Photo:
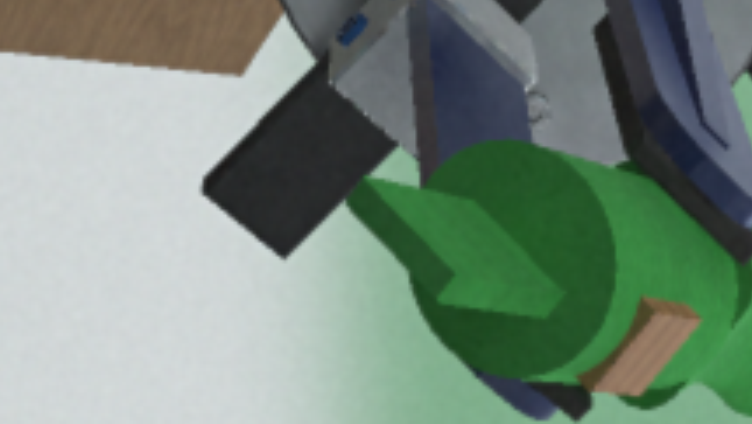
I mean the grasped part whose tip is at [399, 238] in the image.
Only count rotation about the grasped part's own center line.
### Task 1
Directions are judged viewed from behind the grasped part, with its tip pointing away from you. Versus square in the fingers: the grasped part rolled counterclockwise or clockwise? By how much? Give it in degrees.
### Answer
6° clockwise

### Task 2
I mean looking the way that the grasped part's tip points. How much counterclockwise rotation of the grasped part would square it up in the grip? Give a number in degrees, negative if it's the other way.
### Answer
+6

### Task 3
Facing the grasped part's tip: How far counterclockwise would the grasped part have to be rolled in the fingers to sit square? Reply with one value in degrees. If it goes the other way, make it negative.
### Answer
-6

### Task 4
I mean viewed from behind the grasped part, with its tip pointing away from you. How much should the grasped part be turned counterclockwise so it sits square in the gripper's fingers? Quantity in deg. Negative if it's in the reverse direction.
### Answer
+6
